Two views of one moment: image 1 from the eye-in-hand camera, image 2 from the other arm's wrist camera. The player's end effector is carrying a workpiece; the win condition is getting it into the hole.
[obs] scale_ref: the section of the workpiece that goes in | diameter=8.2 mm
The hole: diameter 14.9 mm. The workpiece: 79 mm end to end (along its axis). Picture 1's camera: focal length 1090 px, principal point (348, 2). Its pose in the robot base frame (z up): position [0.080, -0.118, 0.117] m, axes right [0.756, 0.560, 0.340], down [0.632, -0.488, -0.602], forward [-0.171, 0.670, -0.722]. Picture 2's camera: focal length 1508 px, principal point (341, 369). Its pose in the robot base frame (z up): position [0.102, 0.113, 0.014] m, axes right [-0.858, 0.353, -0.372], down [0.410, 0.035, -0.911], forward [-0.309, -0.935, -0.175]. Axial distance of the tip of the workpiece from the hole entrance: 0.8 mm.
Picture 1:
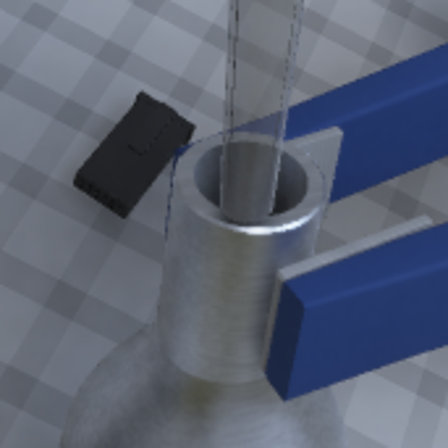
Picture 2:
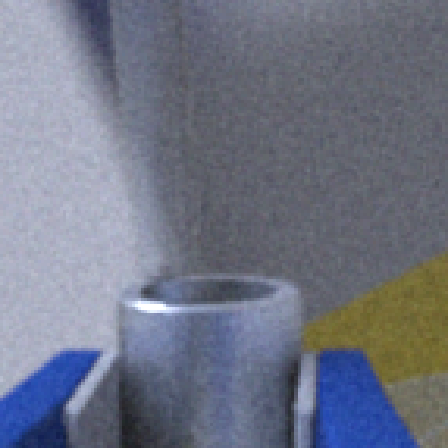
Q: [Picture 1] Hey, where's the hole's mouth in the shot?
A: (251, 177)
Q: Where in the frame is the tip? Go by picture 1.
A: (246, 203)
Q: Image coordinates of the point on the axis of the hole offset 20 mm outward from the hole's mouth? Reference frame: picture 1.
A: (273, 47)
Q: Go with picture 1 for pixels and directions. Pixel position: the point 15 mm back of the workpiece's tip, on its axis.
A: (255, 112)
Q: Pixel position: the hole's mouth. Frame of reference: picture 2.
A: (209, 290)
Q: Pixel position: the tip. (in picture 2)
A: (168, 276)
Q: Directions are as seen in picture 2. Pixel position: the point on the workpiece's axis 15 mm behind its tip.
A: (158, 137)
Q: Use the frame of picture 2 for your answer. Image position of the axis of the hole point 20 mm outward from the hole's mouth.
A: (205, 100)
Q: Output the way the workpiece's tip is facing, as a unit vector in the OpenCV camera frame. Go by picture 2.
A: [0.06, 0.99, 0.14]
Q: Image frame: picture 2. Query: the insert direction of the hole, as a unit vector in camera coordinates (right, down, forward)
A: [0.00, 0.97, 0.23]
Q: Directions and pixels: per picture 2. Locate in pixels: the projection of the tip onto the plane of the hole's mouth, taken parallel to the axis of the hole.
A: (168, 284)
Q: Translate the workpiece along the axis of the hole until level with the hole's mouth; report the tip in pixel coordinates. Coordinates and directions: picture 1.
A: (245, 208)
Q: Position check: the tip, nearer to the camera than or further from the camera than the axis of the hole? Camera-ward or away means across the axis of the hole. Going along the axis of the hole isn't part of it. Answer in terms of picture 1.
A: Nearer
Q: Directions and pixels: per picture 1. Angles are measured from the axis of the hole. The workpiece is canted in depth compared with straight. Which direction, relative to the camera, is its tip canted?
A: Away from the camera
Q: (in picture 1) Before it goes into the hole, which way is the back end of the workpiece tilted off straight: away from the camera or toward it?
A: The back end is tilted 6° toward the camera.
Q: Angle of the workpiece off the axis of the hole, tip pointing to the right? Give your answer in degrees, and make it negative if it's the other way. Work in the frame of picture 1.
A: 3
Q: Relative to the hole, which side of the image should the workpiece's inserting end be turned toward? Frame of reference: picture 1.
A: Left
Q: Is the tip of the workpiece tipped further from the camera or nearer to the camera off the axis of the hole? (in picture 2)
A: Nearer
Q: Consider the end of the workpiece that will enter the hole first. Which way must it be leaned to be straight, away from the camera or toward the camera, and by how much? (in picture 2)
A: Away from the camera, 6°
